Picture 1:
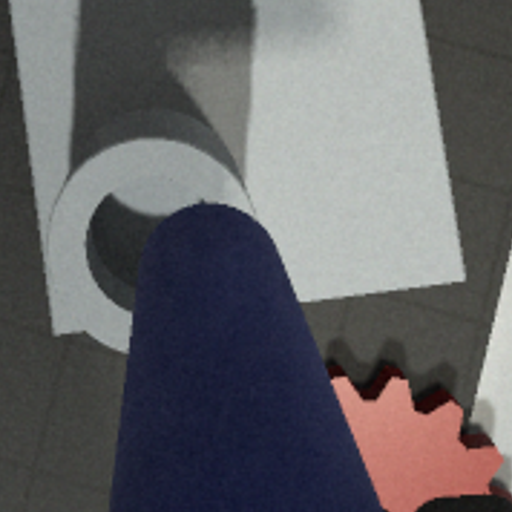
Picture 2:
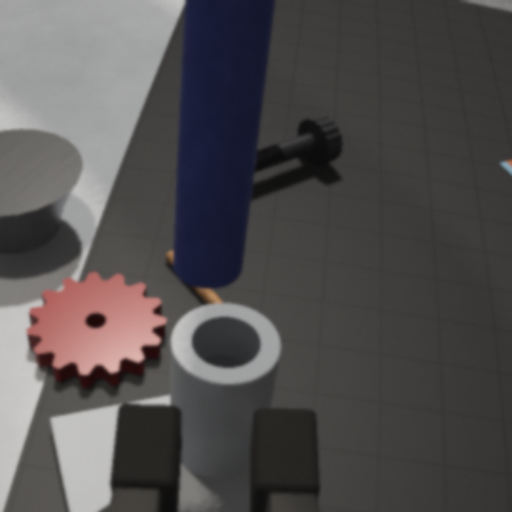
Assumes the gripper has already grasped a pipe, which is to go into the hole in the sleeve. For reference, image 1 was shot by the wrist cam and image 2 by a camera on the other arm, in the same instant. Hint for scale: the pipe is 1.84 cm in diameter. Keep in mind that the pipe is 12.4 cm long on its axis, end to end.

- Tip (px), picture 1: [210, 276]
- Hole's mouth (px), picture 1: [153, 246]
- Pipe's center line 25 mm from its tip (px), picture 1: [216, 322]
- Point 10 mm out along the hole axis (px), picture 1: [153, 258]
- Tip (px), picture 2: [207, 264]
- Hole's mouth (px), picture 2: [226, 341]
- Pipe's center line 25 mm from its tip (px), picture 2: [213, 190]
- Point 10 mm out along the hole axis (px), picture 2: [228, 318]
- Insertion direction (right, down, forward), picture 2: [-0.07, 0.57, 0.82]
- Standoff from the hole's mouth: 33.9 mm
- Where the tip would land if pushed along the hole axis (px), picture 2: [202, 349]
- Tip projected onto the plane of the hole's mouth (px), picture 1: [202, 230]
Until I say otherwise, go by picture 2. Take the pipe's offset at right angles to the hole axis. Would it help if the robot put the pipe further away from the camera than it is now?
Yes
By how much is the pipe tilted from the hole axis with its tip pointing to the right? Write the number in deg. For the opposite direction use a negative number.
0
